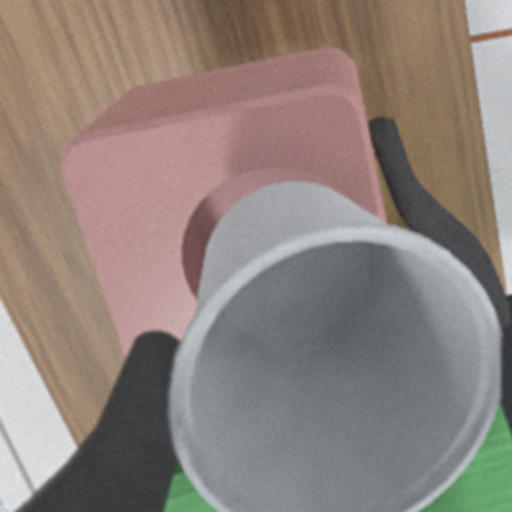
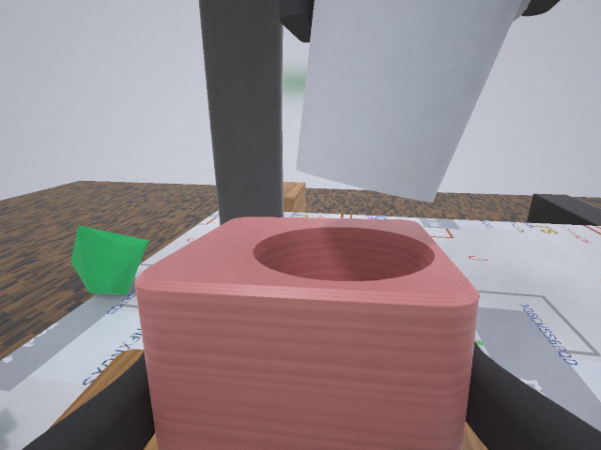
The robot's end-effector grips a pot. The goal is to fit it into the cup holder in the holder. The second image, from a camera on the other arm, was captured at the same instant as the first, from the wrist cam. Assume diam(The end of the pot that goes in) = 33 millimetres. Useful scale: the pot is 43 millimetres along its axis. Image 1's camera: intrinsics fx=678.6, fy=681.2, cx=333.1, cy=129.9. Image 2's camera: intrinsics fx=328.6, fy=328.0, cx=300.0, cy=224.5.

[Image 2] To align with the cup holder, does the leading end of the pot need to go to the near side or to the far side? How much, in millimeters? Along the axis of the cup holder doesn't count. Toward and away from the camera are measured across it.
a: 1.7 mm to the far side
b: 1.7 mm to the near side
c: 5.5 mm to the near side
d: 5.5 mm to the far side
c
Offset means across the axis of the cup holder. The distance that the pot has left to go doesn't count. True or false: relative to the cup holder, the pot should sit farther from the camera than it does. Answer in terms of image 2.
False
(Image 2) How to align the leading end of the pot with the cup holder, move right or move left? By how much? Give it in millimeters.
Left, 4.8 mm
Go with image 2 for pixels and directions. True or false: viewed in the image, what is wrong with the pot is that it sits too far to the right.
True
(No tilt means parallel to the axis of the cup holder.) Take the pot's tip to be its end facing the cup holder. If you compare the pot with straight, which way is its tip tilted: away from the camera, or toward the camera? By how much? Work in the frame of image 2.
Toward the camera, 3 degrees
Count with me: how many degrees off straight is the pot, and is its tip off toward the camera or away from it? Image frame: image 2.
3 degrees, toward the camera.
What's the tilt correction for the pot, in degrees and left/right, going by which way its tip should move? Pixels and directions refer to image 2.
13° right
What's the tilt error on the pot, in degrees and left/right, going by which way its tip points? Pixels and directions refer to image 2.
13° left
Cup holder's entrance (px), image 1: (278, 258)
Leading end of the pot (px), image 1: (291, 264)
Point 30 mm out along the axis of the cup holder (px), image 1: (266, 342)
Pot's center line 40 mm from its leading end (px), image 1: (340, 378)
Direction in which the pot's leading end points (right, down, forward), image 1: [-0.23, -0.19, 0.95]
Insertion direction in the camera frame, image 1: [-0.01, -0.30, 0.95]
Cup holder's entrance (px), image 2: (340, 247)
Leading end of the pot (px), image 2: (362, 184)
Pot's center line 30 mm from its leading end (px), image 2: (397, 53)
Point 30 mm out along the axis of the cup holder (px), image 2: (342, 115)
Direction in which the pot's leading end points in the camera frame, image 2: [-0.22, 0.95, 0.20]
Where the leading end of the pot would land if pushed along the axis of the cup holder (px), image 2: (360, 241)
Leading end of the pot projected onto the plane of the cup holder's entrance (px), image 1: (294, 231)
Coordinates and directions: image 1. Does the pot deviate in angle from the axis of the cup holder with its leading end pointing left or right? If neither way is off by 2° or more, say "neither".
Left
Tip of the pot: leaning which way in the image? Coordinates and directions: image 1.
Left
